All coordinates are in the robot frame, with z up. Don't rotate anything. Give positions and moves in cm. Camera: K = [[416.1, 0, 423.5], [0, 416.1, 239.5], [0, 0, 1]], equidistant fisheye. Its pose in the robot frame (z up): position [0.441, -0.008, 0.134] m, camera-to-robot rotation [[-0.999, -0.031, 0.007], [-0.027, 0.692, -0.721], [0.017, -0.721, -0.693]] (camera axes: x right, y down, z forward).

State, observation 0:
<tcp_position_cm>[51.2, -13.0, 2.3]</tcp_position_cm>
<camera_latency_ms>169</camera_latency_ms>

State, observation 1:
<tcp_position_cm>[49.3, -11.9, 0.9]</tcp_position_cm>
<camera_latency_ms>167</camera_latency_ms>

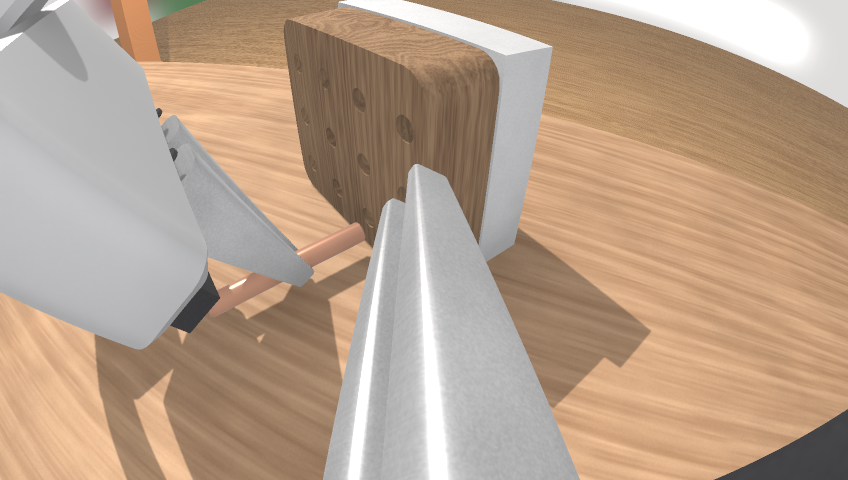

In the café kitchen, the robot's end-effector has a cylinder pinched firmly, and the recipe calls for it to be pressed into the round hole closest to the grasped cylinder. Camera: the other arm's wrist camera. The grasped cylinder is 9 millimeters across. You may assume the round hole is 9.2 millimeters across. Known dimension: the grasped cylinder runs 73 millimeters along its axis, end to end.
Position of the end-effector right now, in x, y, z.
[49.3, -11.9, 0.9]
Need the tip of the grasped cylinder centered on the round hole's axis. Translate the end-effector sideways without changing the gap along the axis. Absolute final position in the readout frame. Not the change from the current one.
[49.3, -11.9, 1.5]
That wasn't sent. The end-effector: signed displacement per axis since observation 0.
[-1.9, 1.1, -1.4]
